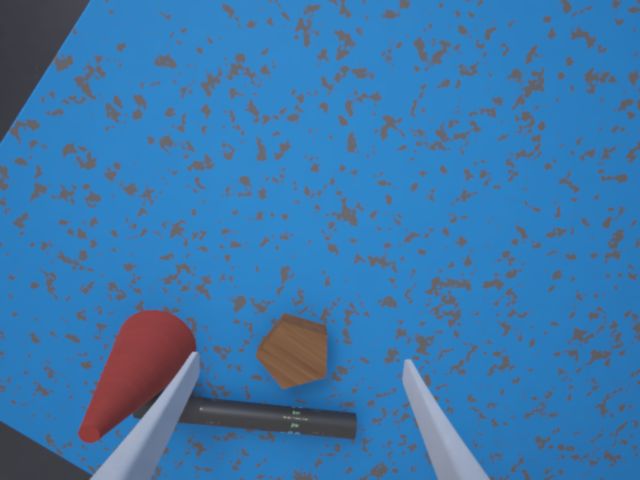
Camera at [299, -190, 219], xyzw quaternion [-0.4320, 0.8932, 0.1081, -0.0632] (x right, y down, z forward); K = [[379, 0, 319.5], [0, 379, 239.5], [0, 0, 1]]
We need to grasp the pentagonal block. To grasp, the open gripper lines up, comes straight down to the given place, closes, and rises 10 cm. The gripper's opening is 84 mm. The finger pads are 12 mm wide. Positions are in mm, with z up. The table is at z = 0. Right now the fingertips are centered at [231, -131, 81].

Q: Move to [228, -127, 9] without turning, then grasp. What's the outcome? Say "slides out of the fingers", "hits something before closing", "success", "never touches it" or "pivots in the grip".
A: never touches it

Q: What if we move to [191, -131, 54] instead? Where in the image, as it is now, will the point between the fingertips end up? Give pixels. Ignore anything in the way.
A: [353, 390]

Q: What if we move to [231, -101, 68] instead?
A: [251, 387]

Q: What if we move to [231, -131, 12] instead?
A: [305, 299]

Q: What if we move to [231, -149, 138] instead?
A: [349, 455]

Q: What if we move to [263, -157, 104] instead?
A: [300, 294]

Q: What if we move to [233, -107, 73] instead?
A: [258, 383]

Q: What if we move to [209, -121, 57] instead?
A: [316, 382]
